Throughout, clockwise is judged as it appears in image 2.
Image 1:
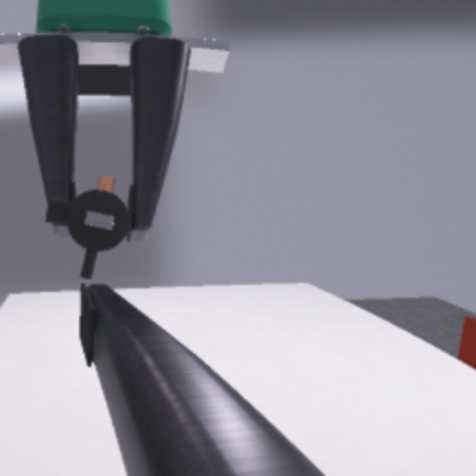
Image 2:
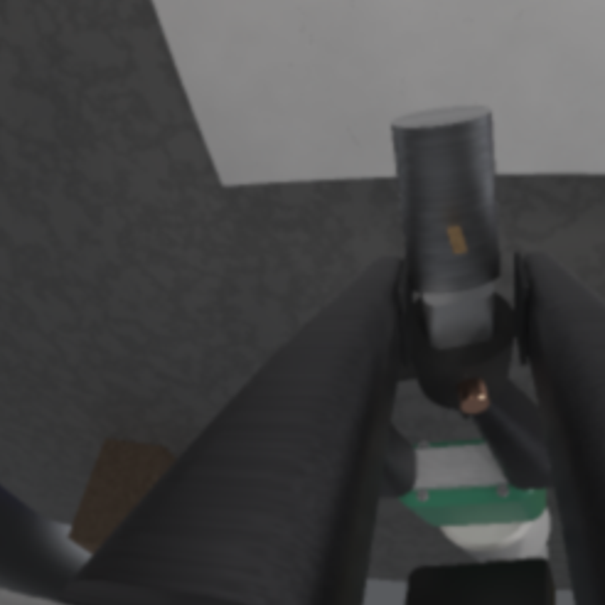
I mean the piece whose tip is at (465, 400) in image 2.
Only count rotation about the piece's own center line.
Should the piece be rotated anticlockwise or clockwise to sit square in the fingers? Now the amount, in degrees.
clockwise, 10°

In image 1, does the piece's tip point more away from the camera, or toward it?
toward
